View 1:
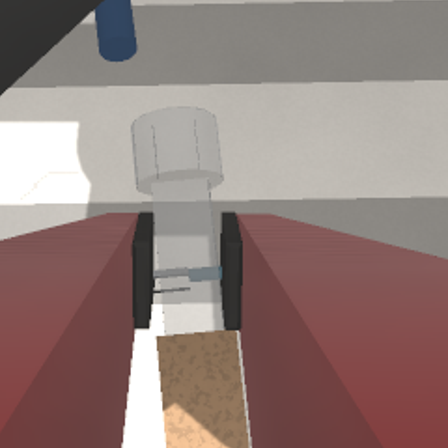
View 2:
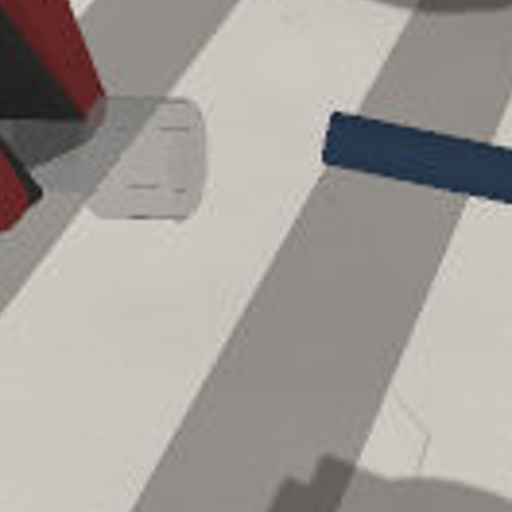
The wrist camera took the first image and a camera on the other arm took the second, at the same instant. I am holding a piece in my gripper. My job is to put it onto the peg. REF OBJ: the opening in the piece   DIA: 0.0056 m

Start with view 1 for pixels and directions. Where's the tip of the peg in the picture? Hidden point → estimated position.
[118, 49]
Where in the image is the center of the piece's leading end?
[173, 122]
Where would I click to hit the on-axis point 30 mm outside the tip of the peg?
[142, 245]
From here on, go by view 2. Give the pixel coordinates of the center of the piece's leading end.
[188, 159]
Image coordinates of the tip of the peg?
[328, 137]
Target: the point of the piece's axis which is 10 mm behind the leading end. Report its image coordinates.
[87, 156]
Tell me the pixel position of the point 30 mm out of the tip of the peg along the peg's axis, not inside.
[22, 71]
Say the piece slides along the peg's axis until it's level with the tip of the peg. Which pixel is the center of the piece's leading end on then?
[312, 186]
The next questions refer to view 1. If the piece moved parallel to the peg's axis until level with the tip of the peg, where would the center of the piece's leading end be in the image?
[162, 51]
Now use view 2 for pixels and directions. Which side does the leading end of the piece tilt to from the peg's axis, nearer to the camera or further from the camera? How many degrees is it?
10 deg nearer
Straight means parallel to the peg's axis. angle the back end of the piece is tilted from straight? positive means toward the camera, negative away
-10°
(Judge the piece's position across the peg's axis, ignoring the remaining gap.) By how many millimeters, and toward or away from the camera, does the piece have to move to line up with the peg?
3.9 mm away from the camera.
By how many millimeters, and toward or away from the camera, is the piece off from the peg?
3.9 mm toward the camera.
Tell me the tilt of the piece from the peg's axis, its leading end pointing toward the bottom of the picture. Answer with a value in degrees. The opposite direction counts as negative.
-10
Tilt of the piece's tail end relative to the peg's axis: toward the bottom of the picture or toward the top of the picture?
down
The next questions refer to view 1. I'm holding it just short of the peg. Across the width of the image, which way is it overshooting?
To the right.
